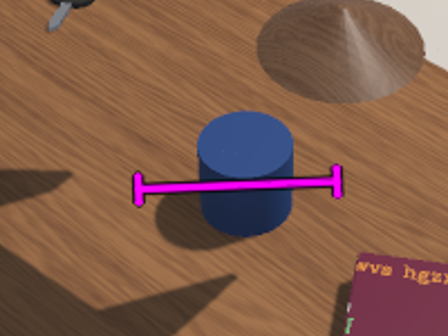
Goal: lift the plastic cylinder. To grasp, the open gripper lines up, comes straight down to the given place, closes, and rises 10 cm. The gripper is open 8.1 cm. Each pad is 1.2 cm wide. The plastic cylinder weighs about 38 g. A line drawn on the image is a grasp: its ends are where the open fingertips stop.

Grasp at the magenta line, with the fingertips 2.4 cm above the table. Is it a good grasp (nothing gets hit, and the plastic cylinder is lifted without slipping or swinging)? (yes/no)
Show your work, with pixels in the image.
Open fingertips: [138, 189] and [337, 181]
Way in: clear.
The fingers overlap it by 1.1 cm from their tips.
Width at the pads: 3.7 cm
Once gripped, the pads press on it about 20° from head-on.
Weight: about 38 g
Center of mass: [245, 173], 1.3 cm horizontally from the middle of where it's gripped
The pads can hold that.
Answer: yes
